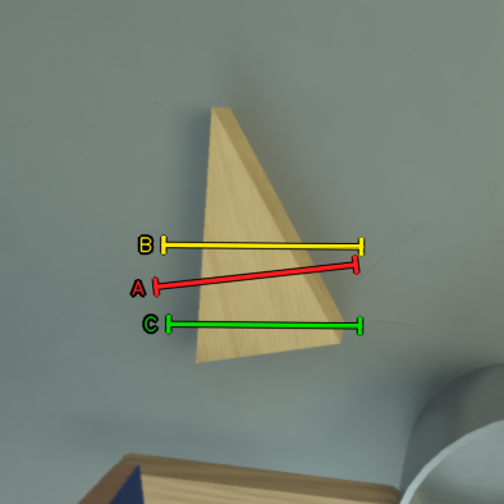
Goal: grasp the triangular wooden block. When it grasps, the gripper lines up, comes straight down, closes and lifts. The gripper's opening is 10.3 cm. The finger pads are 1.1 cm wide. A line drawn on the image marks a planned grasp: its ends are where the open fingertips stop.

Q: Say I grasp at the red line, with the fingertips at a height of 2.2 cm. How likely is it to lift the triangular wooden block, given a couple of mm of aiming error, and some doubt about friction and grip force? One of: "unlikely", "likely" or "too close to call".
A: likely
